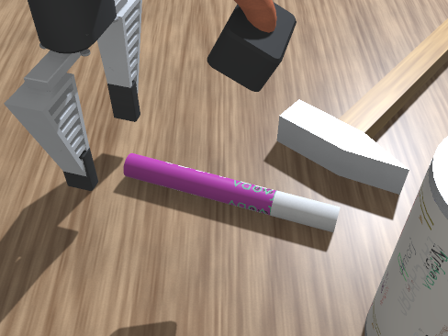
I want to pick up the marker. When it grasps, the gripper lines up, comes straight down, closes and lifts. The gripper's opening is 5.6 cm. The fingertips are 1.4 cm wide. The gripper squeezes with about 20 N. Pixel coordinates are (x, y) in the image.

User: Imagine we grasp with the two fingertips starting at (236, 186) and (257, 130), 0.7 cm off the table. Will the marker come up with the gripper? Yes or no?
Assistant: No
